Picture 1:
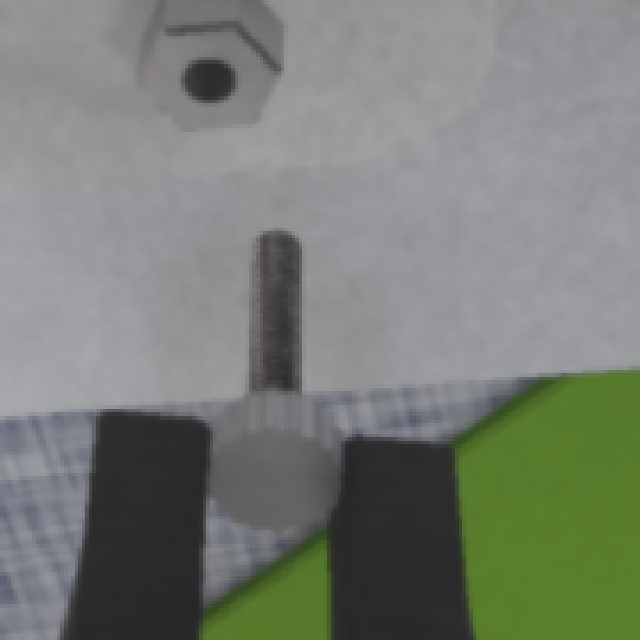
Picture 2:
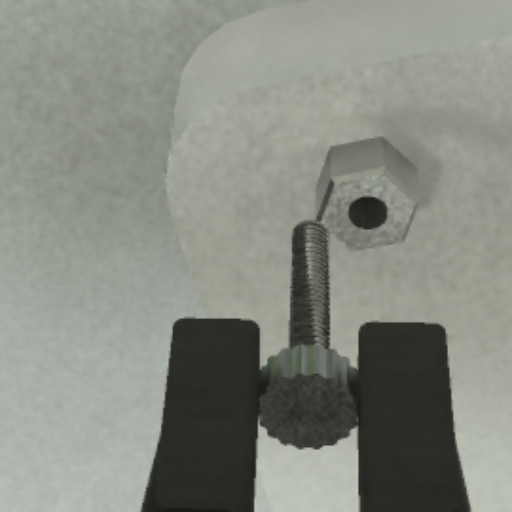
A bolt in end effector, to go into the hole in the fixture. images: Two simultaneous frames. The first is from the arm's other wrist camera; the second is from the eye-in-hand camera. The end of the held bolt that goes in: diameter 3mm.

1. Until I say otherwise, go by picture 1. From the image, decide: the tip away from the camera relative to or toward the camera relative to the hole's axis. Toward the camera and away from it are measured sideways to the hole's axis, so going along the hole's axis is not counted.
Away
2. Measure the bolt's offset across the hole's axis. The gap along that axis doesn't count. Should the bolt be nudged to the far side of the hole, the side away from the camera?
No
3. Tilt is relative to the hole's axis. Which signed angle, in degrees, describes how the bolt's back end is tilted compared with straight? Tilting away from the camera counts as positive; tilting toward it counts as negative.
-2.9°
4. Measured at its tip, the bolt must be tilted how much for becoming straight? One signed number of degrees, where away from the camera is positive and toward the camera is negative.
-2.9°
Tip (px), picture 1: [276, 248]
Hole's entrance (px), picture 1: [209, 80]
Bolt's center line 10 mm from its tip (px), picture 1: [275, 361]
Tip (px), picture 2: [310, 233]
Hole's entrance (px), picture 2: [368, 212]
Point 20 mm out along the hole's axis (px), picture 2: [375, 370]
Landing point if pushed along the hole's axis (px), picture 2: [311, 166]
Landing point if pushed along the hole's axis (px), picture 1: [279, 149]
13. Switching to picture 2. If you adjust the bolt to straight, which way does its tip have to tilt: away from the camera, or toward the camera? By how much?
Away from the camera, 2.9 degrees
